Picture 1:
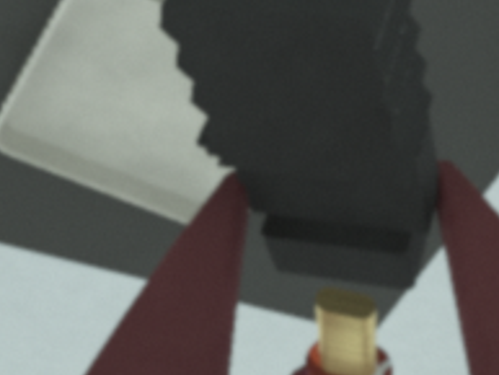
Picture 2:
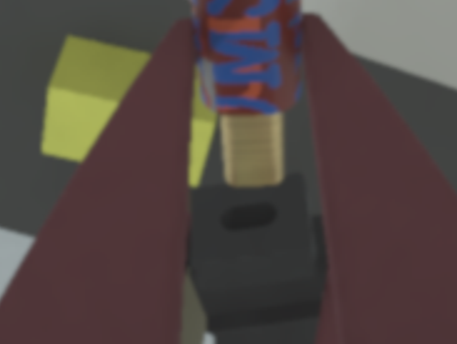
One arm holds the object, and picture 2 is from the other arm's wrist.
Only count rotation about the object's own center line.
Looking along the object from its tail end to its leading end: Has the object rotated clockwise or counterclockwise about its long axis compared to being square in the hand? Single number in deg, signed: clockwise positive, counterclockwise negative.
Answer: 17
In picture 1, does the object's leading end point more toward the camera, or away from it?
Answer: Away
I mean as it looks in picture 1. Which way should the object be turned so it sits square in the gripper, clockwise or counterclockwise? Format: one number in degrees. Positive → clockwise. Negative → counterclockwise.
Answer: -17
